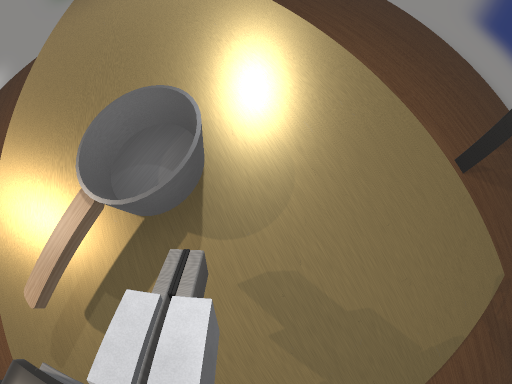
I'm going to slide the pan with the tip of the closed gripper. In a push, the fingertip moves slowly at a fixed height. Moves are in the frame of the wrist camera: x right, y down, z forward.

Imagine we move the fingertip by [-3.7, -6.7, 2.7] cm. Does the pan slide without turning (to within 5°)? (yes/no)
no
